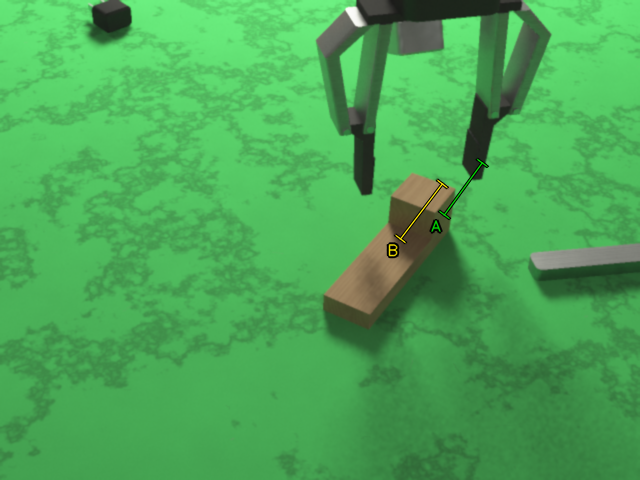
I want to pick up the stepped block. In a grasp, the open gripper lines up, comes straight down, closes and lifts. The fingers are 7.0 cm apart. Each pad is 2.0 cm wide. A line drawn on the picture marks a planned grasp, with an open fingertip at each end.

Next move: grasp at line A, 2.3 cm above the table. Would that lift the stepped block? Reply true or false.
false
